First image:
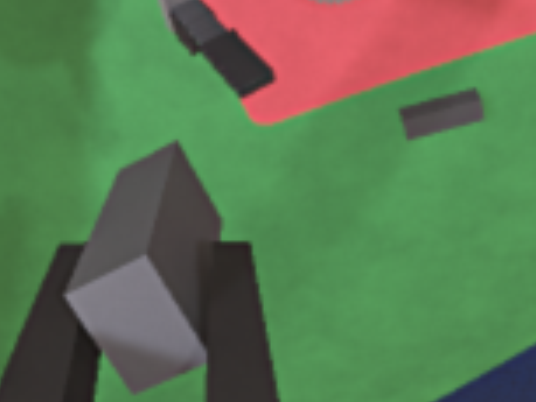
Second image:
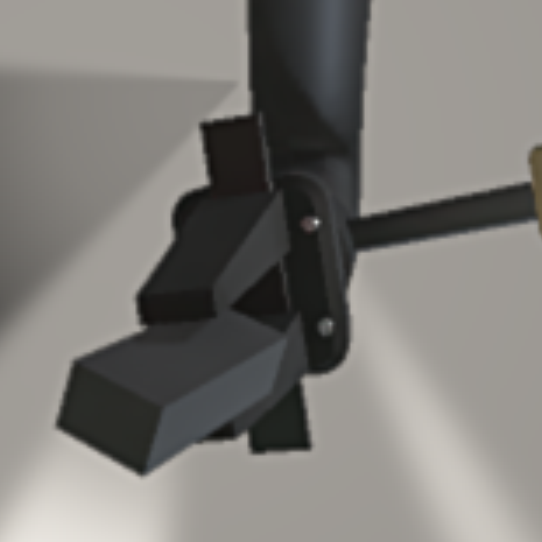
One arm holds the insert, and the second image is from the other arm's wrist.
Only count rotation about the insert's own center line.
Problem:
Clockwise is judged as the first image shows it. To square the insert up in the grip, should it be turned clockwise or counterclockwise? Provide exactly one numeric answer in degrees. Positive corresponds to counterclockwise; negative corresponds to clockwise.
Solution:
-27.2
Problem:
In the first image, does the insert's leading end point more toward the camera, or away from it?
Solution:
away
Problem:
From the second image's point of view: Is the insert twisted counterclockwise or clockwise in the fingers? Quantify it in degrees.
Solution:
27.2 deg clockwise
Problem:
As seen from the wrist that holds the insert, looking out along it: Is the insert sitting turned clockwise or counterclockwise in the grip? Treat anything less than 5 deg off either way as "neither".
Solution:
counterclockwise
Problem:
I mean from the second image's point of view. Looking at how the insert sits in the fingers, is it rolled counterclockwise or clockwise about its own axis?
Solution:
clockwise
